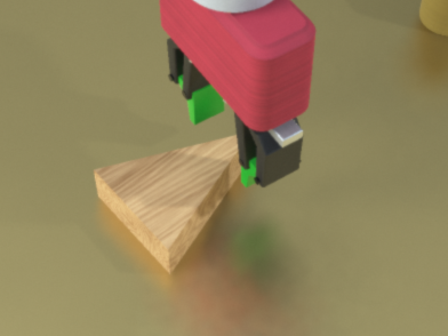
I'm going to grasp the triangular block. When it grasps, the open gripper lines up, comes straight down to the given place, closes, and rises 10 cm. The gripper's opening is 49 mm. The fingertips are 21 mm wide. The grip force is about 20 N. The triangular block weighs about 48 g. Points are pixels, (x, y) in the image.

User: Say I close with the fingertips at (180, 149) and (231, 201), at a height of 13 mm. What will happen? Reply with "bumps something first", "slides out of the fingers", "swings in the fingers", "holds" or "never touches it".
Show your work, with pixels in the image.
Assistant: Way in: clear.
The fingers overlap it by 13 mm from their tips.
Width at the pads: 35 mm
Once gripped, the pads press on it about 20° from head-on.
Weight: about 48 g
Center of mass: (172, 195), 23 mm horizontally from the middle of where it's gripped
The pads can hold that.
Answer: holds
